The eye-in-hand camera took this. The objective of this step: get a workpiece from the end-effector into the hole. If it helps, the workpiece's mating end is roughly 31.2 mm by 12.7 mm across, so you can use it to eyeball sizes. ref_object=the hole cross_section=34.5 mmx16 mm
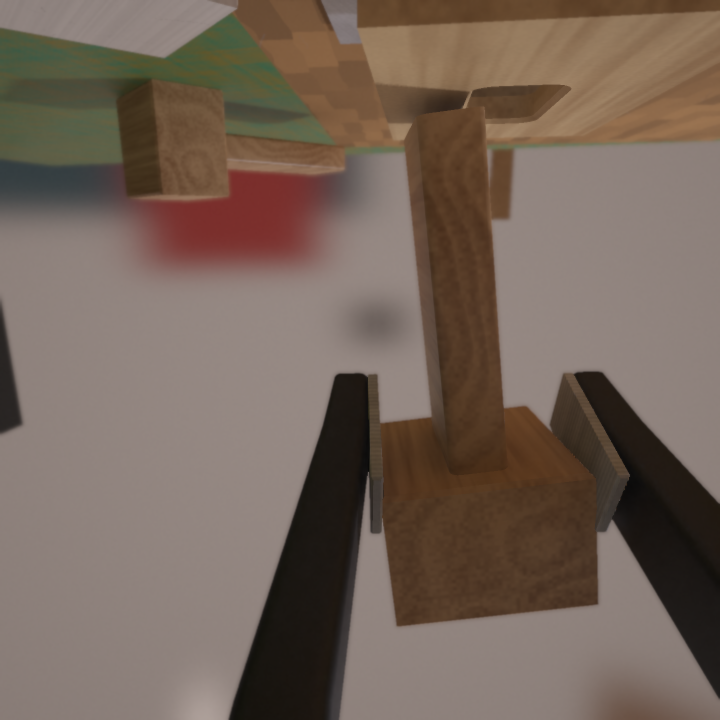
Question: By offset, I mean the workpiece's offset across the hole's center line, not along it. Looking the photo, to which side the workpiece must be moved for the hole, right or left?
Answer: Right

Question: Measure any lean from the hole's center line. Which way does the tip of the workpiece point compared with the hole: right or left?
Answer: Left
